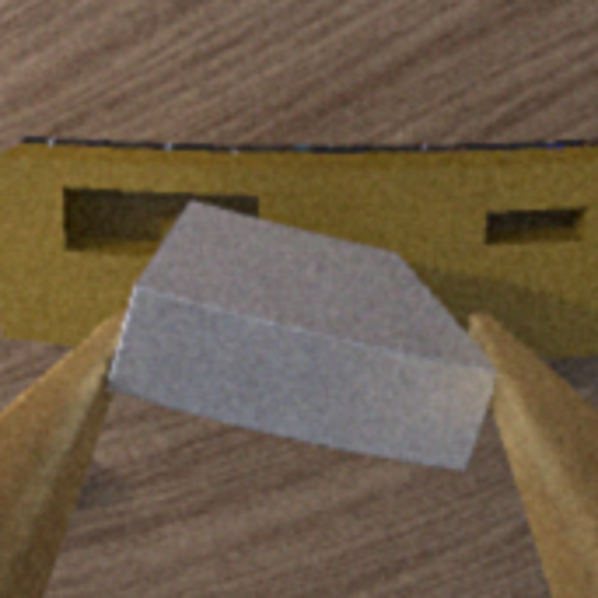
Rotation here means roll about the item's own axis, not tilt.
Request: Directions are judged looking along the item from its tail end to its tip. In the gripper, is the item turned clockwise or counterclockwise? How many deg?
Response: clockwise, 15.2°

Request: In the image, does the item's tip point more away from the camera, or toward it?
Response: away

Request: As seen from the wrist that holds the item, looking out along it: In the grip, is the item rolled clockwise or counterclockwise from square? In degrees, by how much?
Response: clockwise, 15.2°
